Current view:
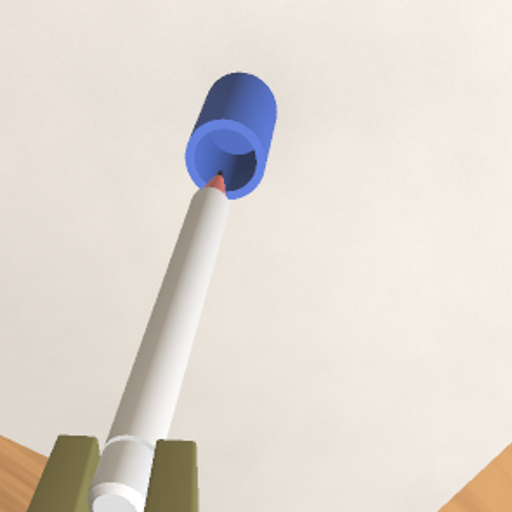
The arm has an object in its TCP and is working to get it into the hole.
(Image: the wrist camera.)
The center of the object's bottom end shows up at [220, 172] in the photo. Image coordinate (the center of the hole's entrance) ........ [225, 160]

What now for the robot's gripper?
It's lined up and straight, so push it straight in.

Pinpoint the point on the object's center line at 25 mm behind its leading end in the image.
[203, 227]

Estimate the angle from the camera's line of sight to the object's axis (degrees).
24°

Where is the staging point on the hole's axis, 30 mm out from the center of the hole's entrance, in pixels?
[205, 224]

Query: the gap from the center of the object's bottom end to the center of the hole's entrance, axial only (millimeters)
8 mm

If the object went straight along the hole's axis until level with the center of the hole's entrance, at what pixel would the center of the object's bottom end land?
[225, 157]
